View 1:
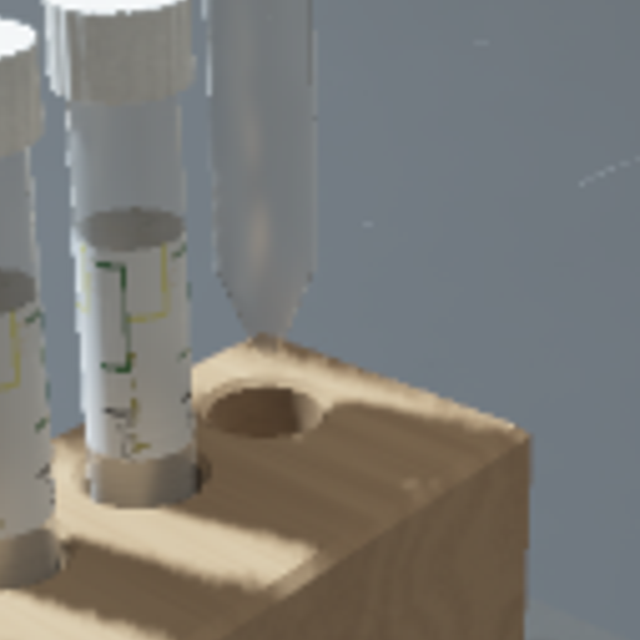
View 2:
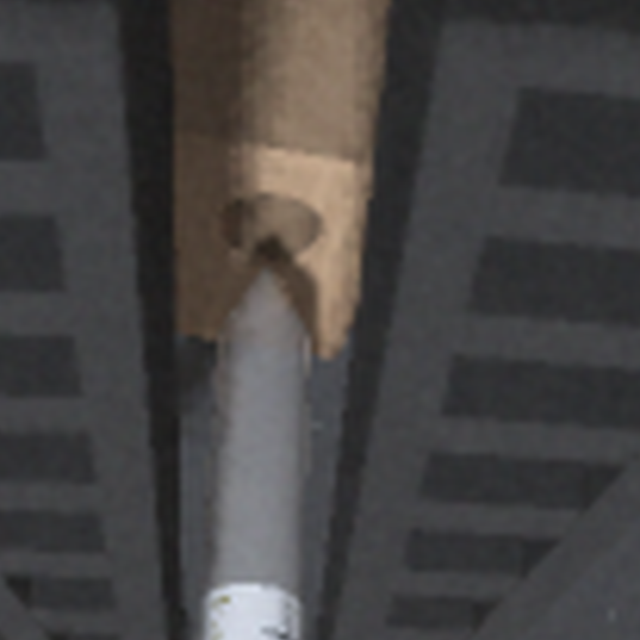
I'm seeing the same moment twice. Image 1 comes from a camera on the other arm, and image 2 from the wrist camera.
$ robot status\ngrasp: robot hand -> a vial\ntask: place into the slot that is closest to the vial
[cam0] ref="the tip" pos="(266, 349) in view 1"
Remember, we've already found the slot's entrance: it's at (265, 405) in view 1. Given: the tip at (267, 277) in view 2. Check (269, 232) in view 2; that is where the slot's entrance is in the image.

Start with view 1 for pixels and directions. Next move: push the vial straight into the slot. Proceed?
Yes. It's lined up and straight, so slide it straight in.
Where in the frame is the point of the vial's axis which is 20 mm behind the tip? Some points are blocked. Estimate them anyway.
(262, 157)
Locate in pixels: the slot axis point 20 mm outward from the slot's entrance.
(260, 218)
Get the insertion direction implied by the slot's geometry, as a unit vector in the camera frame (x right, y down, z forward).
[0.03, 0.92, 0.39]
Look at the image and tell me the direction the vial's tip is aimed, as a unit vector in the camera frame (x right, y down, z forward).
[0.03, 0.92, 0.39]
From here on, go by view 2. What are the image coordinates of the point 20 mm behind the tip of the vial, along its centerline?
(259, 427)
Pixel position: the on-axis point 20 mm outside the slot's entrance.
(262, 376)
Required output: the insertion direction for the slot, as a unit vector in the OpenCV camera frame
[0.05, -0.92, 0.40]
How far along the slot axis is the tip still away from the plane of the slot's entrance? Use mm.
6.3 mm
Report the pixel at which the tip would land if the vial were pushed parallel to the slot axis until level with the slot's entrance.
(269, 234)
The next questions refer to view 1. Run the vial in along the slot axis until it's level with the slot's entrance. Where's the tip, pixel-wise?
(267, 406)
